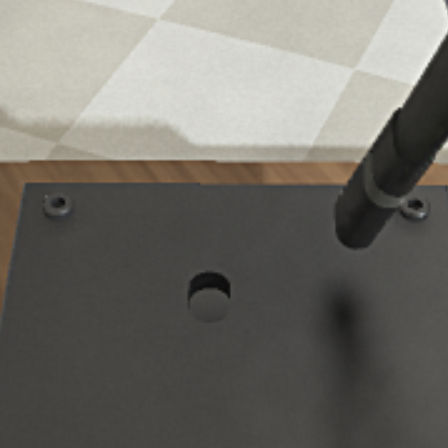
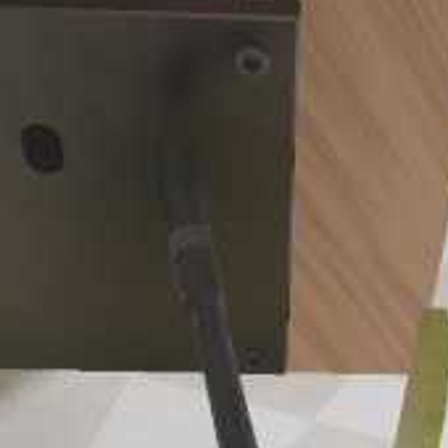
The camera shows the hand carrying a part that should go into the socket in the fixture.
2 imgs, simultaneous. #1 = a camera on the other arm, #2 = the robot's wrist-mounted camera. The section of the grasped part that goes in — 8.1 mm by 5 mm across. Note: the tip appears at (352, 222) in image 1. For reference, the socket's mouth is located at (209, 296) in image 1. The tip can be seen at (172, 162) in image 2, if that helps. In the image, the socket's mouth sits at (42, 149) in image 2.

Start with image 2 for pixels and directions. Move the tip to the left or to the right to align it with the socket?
Left
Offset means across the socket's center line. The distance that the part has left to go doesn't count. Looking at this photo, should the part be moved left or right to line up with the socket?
It should be moved left.
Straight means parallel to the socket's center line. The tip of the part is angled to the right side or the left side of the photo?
It is angled to the left side.
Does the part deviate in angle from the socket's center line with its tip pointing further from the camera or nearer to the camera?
Nearer
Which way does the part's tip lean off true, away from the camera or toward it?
Toward
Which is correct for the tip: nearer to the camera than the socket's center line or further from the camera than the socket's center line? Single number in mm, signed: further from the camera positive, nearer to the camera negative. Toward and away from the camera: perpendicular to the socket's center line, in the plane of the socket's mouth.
-9.1
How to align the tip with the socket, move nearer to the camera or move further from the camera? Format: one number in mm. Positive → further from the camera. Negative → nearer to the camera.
9.1
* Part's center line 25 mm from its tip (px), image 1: (432, 109)
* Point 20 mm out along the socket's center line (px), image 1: (208, 176)
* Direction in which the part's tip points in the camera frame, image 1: [-0.30, 0.44, 0.85]
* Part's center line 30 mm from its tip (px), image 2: (224, 389)
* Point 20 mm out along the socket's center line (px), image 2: (25, 268)
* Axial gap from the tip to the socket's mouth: 7.5 mm
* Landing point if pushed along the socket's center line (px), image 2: (175, 118)
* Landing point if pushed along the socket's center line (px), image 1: (347, 263)
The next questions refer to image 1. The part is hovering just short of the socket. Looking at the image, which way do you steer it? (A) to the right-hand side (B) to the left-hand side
B
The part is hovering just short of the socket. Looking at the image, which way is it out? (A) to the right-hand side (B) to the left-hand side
A
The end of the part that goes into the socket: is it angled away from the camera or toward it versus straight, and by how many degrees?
Away from the camera, 15°
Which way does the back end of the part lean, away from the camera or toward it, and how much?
Toward the camera, 15 degrees.
